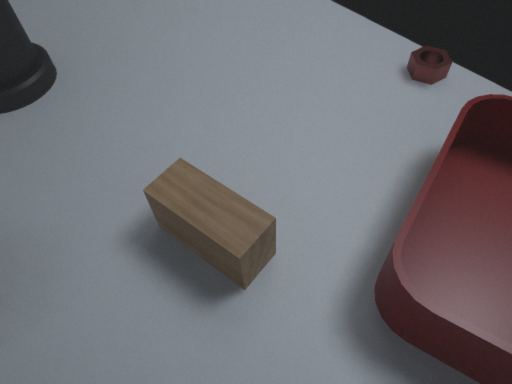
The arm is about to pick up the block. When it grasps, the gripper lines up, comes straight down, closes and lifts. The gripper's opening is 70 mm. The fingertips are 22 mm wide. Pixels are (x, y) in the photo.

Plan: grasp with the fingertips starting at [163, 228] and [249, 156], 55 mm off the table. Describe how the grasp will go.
The fingers miss it, and close on air.
